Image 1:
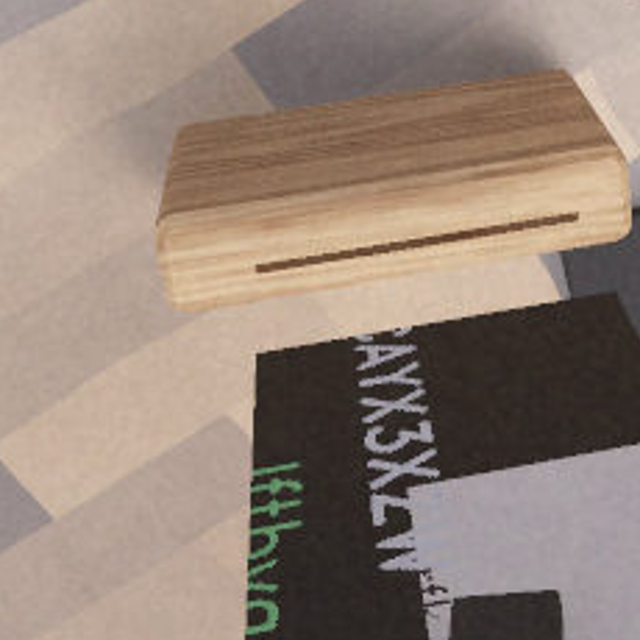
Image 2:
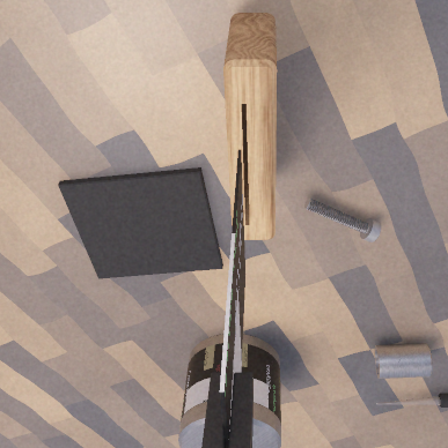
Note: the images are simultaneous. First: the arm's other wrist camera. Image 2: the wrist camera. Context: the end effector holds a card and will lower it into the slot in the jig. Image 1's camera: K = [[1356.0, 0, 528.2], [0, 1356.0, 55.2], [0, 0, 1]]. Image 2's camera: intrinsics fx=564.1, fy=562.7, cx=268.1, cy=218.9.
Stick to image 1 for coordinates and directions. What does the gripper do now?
It's lined up and straight, so push it straight in.
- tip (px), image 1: (439, 323)
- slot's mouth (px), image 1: (419, 242)
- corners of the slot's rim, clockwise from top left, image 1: (258, 264), (574, 212), (575, 221), (260, 273)
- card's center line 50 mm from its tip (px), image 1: (486, 531)
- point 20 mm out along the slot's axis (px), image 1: (431, 296)
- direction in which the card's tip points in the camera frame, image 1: [-0.17, -0.29, 0.94]
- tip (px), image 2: (242, 217)
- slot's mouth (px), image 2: (245, 169)
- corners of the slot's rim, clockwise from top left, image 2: (241, 105), (246, 105), (249, 223), (245, 223)
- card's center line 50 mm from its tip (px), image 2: (235, 333)
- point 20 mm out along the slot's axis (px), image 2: (244, 201)
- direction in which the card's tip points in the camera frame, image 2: [0.00, -0.63, 0.77]
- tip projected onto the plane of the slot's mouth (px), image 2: (245, 169)
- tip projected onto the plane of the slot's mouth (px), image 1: (421, 244)
